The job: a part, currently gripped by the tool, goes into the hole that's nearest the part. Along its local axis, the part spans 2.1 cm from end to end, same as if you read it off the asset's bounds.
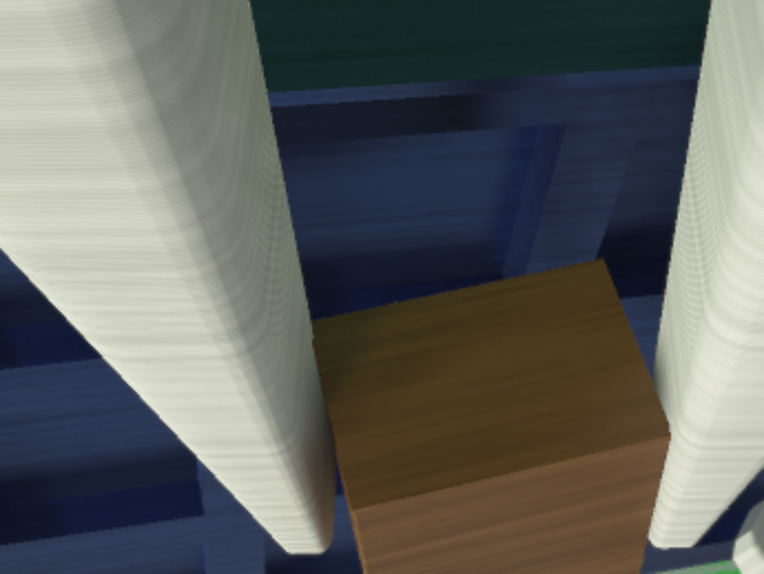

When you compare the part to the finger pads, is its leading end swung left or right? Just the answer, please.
left
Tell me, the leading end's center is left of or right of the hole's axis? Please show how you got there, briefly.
Leading end at (459, 373), hole at (407, 238)
Gap along the axis ≈ 18.6 mm
Pushed straight in, it lands at (418, 238)
Its miss has a component of 10.7 px right
Scale that way ≈ 9.08 px/mm
Offset = 10.7 / 9.08 = 1.2 mm
Answer: right
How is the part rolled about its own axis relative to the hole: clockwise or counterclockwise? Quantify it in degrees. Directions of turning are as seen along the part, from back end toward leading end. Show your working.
Across its leading end, its midline runs from (324, 403) to (591, 343)
Matched to the hole, that would run from (323, 390) to (588, 357)
So it's rolled about 10° counterclockwise
Answer: counterclockwise, 10 degrees
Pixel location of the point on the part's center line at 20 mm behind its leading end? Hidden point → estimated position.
(511, 542)
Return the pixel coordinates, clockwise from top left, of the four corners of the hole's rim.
(269, 145), (566, 123), (514, 311), (267, 339)
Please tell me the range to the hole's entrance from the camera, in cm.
13.7 cm
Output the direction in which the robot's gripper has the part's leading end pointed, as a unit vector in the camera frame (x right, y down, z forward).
[-0.25, -0.83, 0.49]
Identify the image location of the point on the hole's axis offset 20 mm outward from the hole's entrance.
(451, 385)
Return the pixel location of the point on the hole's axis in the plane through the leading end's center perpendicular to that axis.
(448, 373)
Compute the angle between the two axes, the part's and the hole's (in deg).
0 degrees
